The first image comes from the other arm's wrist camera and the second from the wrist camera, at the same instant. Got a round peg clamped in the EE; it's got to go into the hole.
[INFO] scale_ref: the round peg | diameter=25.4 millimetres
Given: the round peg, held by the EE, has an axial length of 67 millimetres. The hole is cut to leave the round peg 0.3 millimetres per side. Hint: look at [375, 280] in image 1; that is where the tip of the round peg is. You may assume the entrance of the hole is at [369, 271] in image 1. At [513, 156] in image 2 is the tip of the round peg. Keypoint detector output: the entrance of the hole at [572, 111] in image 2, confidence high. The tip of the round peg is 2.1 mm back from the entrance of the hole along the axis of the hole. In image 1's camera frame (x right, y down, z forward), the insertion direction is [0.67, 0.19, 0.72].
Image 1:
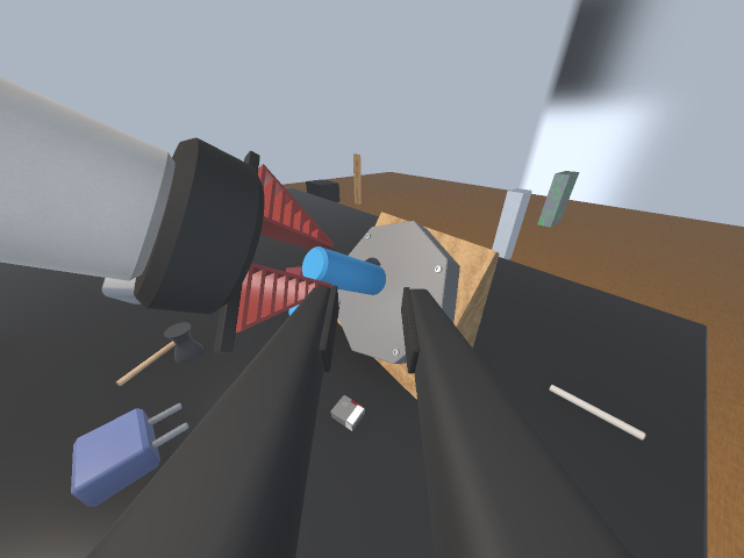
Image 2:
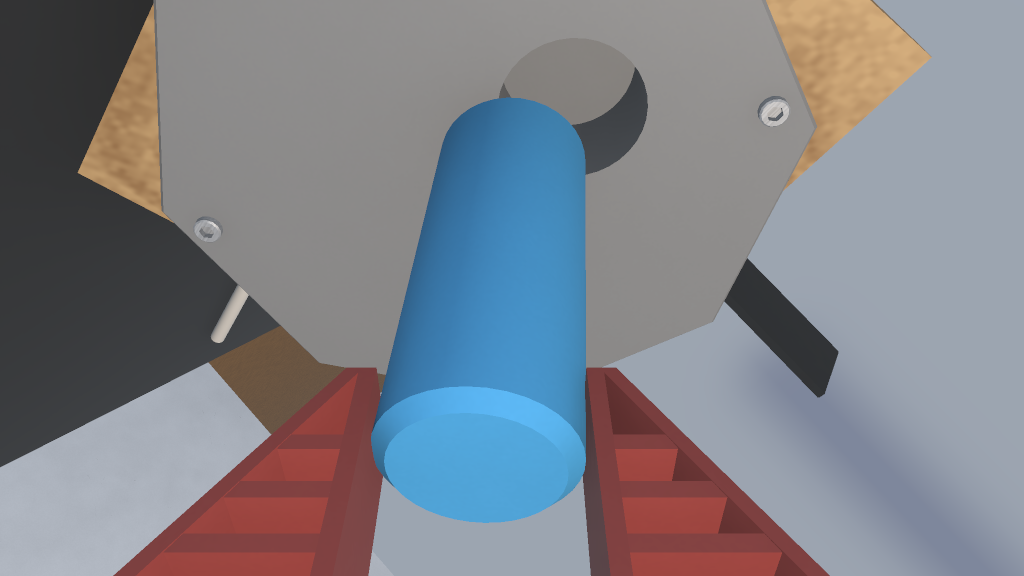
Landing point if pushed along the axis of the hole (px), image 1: [376, 280]
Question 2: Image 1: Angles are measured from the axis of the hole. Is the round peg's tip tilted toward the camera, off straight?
No.
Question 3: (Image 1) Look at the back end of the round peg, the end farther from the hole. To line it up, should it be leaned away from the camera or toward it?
Away
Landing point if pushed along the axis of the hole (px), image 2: [513, 150]
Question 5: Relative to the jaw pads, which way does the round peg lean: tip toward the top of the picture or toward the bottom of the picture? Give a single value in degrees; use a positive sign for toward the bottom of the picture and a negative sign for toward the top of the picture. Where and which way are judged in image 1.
-3.8
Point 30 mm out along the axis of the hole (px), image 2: [581, 205]
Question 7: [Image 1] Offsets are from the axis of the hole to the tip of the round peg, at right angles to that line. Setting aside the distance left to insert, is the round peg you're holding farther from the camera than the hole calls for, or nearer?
Nearer
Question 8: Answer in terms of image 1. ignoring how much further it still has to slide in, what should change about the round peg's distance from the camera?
make it farther
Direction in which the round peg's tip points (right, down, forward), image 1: [0.62, 0.16, 0.77]
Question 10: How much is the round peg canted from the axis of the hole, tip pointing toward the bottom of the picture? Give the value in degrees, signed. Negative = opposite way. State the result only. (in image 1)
-1.3
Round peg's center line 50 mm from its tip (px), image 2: [488, 364]
